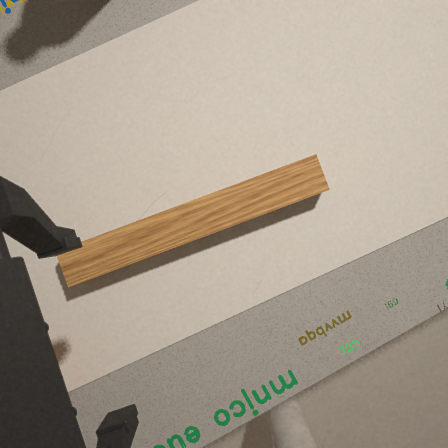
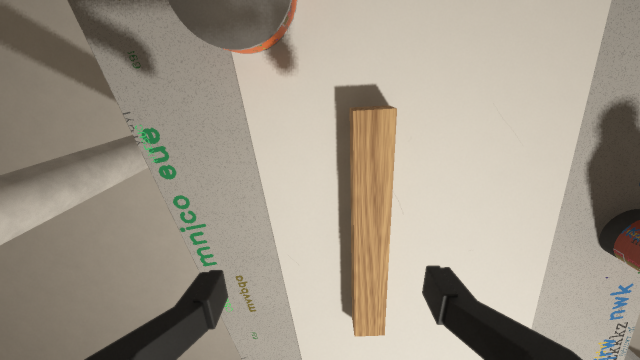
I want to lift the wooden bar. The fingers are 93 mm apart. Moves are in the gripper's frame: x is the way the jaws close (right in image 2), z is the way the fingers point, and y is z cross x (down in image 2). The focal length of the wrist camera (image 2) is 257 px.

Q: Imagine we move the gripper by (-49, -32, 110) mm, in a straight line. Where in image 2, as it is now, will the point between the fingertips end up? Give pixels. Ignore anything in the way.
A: (261, 154)

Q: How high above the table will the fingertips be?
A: 31 mm

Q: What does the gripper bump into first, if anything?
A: Nothing
